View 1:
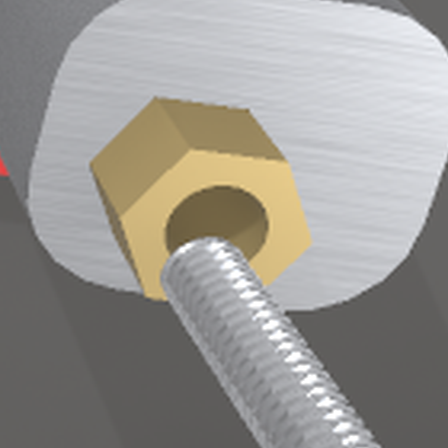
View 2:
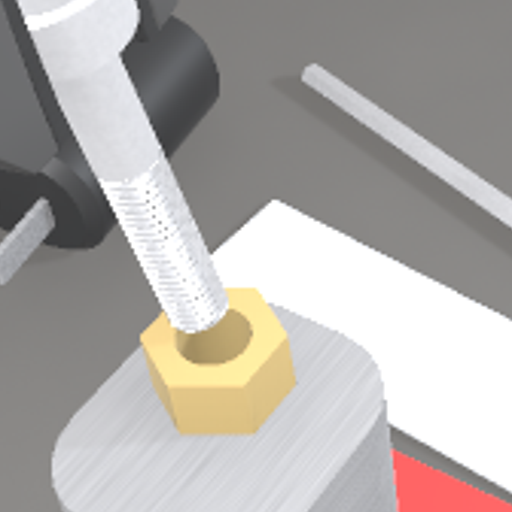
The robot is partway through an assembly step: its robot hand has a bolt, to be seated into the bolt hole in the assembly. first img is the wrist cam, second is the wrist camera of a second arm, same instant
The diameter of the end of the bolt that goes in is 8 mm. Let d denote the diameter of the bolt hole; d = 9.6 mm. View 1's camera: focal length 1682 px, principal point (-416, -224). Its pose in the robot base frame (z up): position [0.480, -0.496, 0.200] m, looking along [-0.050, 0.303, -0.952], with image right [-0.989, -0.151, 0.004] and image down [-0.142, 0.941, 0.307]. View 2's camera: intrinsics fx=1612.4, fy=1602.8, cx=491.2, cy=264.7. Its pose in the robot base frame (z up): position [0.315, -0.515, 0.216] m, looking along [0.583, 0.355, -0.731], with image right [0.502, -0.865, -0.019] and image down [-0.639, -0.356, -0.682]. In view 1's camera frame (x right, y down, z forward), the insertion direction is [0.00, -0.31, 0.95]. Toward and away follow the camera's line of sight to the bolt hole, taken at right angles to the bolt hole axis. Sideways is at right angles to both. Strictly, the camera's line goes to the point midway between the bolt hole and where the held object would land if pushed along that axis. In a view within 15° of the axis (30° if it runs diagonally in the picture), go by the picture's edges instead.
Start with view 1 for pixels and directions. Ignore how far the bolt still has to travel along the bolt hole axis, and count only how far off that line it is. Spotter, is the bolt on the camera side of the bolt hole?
No
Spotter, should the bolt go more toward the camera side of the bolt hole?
Yes
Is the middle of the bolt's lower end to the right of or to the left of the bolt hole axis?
left
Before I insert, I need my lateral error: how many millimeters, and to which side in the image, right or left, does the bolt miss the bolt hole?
3.1 mm, left
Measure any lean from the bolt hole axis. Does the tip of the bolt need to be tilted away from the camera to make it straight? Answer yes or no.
yes
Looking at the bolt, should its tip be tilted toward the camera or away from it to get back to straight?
away
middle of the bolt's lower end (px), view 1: (199, 269)
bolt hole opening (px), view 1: (216, 230)
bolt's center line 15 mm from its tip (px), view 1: (280, 389)
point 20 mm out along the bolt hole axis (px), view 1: (306, 370)
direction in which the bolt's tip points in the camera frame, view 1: [-0.11, -0.40, 0.91]
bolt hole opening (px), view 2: (213, 335)
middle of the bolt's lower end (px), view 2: (198, 308)
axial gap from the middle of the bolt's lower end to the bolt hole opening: 0.20 cm
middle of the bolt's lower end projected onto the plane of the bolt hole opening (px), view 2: (201, 319)
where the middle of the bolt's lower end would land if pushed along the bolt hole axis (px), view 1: (192, 256)
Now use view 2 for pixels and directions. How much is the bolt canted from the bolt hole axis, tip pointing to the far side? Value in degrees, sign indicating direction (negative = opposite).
2
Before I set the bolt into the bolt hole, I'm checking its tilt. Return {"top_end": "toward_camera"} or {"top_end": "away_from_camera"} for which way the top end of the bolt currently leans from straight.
{"top_end": "toward_camera"}
